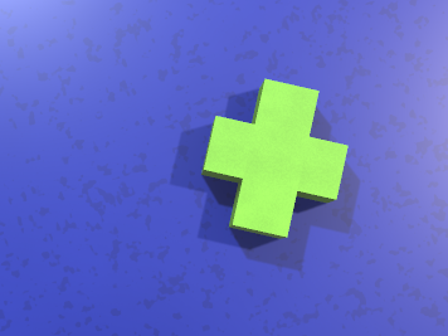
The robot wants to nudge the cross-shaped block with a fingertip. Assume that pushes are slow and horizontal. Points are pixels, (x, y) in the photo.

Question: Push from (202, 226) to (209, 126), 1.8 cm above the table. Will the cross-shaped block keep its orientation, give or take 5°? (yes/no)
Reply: no

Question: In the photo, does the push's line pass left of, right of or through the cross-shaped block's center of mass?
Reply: Left of it

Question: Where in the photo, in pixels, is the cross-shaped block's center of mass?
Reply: (272, 160)

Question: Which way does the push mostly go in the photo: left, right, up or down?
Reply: up
